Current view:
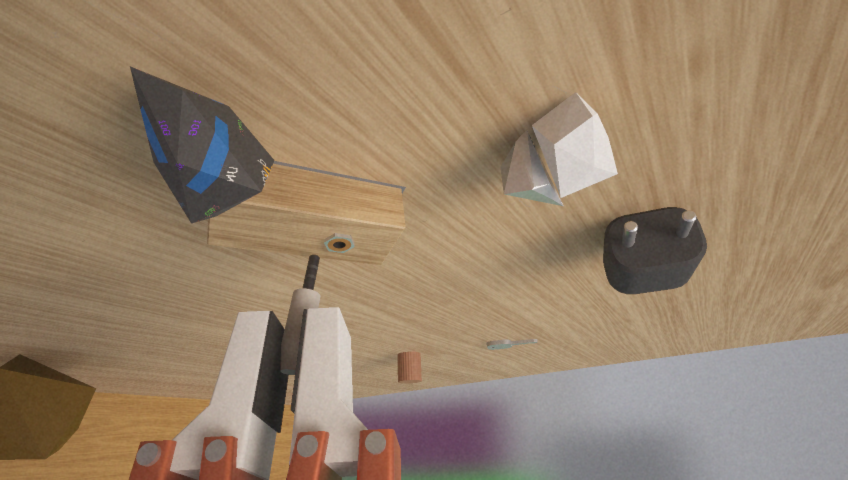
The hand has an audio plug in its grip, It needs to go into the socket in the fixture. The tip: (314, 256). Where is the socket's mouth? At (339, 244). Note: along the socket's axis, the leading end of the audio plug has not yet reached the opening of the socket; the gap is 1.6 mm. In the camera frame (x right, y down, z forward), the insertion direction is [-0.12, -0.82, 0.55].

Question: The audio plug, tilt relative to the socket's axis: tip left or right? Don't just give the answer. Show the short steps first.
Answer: Tip at (314, 256)
30 mm back along its center line: (296, 344)
If it were straight, that would be at (312, 343)
The difference has a component of 16.1 px left
At about 3.58 px/mm, that's 16.1 / 3.58 = 4.5 mm
Its back end leans asin(4.5 / 30) = 9° that way, so its tip points right
Answer: right

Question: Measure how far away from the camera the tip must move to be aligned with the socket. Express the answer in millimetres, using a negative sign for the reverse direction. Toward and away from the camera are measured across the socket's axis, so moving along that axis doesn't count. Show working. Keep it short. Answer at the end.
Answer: Tip at (314, 256), socket at (339, 244)
Gap along the axis ≈ 1.6 mm
Pushed straight in, it lands at (314, 252)
Its miss has a component of 7.3 px away from the camera
Scale that way ≈ 1.68 px/mm
Offset = 7.3 / 1.68 = 4.3 mm
Answer: -4.3

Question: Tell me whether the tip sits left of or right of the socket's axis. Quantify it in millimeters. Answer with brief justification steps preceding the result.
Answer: Tip at (314, 256), socket at (339, 244)
Gap along the axis ≈ 1.6 mm
Pushed straight in, it lands at (314, 252)
Its miss has a component of 24.5 px left
Scale that way ≈ 3.12 px/mm
Offset = 24.5 / 3.12 = 7.9 mm
Answer: left, 7.9 mm

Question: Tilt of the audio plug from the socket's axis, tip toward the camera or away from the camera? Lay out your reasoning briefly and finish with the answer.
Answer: If it were straight, the audio plug would be seen about 58° from end-on
It's seen about 60° from end-on
Its back end leans 60 - 58 = 2° away from the camera, so its tip points toward the camera
Answer: toward

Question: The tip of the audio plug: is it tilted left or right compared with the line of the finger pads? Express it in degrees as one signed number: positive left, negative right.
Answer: -5

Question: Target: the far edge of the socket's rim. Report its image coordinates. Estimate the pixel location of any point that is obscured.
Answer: (339, 248)

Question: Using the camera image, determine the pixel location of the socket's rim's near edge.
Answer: (339, 241)

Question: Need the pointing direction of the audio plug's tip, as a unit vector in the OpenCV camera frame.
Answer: [0.04, -0.83, 0.56]
